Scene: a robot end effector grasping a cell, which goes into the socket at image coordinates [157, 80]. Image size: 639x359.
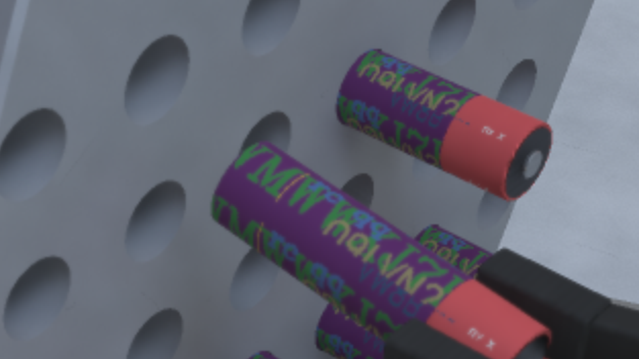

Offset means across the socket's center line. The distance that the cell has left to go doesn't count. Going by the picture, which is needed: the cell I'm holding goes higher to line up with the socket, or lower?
higher

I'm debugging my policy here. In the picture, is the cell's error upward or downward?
Downward

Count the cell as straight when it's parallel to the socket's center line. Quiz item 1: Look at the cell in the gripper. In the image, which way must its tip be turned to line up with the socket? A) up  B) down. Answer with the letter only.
B

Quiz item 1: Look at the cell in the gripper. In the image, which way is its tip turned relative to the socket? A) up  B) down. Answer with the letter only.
A

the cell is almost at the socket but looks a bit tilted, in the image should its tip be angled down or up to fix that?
its tip should be angled down.

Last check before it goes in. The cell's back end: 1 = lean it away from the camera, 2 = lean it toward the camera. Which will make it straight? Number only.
2

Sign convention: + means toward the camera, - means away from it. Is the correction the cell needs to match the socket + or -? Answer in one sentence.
The correction is +.

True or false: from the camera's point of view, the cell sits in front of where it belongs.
False

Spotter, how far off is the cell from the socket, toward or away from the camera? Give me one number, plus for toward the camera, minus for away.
-7.3 mm
